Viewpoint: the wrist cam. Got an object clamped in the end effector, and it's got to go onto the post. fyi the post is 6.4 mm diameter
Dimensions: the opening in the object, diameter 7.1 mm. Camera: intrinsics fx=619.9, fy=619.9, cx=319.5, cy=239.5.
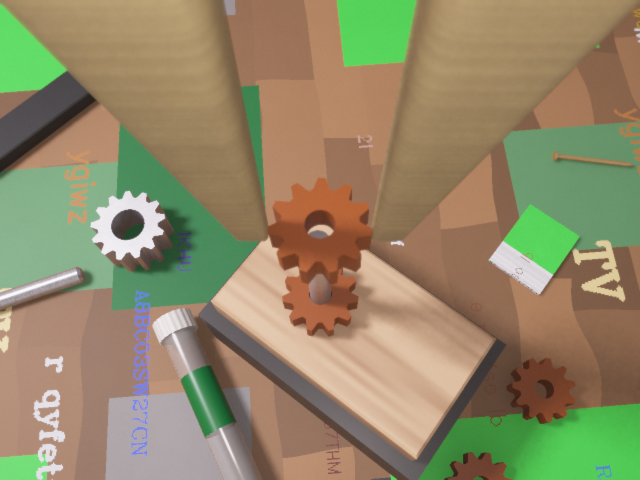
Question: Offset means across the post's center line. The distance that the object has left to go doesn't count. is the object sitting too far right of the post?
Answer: yes
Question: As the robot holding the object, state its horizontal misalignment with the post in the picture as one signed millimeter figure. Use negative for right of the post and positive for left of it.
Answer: -1 mm
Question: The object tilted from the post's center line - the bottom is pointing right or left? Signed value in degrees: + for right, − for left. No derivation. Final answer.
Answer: 1
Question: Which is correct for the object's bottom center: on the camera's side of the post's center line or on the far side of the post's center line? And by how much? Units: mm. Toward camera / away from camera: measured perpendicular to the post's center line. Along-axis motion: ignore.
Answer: 0 mm
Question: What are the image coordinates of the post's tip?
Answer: (317, 242)
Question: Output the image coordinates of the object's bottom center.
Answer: (321, 238)
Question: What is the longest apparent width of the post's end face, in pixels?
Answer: 27 px
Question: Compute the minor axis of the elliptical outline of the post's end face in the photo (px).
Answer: 25 px
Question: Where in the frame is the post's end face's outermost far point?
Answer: (317, 230)
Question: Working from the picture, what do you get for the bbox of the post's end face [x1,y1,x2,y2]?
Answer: [304, 230, 331, 254]
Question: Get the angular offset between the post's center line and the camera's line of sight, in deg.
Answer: 21°
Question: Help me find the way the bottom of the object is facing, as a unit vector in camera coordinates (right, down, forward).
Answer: [0.04, 0.39, 0.92]
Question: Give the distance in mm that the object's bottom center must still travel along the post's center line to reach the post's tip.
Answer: 2 mm
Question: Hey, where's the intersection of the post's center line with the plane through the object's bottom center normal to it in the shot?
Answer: (317, 239)
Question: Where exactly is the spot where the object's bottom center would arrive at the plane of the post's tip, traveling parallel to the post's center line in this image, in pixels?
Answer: (321, 241)
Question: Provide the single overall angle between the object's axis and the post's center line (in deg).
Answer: 2°
